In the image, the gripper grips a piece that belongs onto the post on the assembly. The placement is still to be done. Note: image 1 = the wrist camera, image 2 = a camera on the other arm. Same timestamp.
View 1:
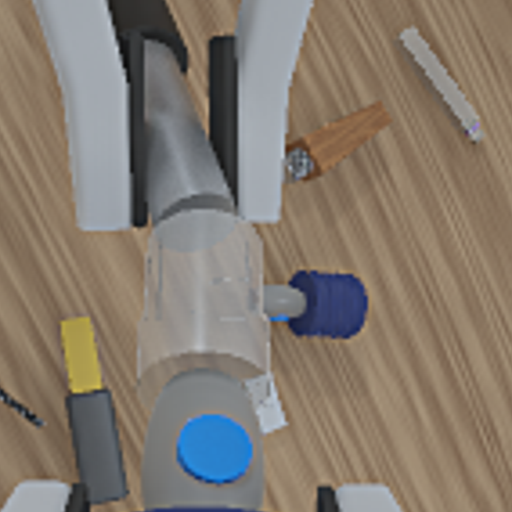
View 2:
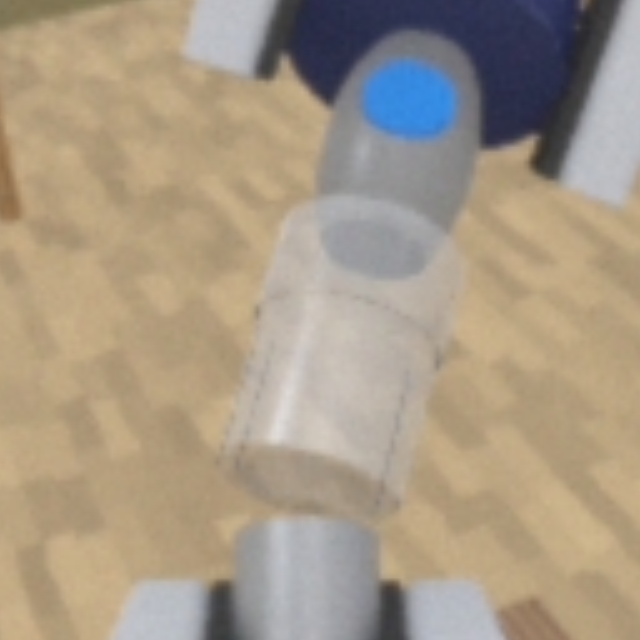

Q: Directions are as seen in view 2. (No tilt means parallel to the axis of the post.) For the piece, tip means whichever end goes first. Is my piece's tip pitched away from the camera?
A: No.
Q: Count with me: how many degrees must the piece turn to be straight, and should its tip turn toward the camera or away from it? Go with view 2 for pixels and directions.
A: 3 degrees, away from the camera.
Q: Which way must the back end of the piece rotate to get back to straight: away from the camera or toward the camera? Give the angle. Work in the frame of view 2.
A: Toward the camera, 3°
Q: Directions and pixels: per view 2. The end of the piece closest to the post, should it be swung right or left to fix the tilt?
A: It should be swung right.
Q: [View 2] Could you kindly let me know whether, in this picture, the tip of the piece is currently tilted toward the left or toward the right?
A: The tip is tilted toward the left.
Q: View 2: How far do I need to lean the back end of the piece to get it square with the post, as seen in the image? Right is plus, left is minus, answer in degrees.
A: -15°
